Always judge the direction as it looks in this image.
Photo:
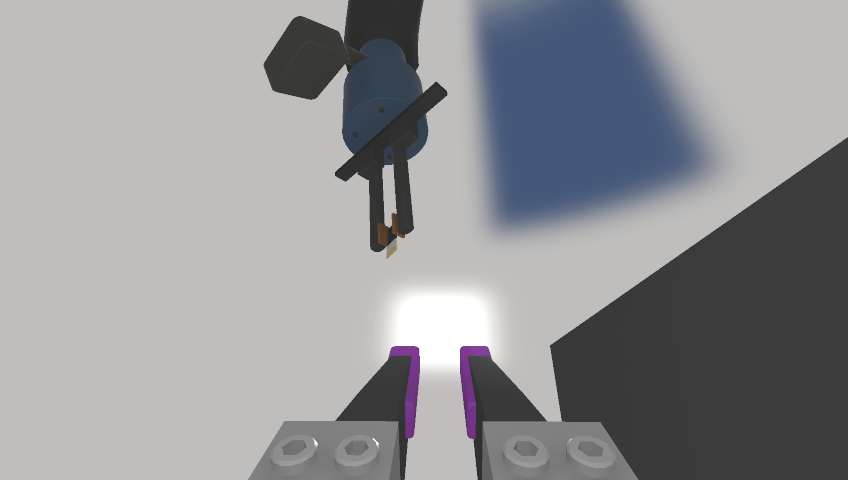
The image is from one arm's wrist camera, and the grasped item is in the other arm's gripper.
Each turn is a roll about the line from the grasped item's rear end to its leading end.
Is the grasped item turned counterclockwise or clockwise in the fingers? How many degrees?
Counterclockwise, 12°
